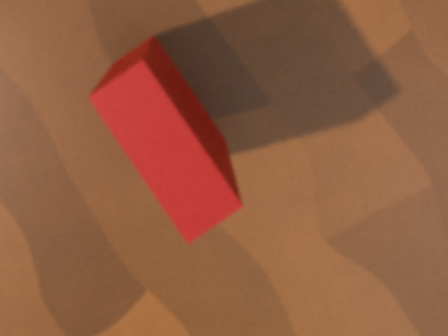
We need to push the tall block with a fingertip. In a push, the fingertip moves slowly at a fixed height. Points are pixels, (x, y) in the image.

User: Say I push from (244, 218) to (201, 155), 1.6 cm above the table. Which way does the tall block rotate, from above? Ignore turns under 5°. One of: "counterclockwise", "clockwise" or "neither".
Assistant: neither
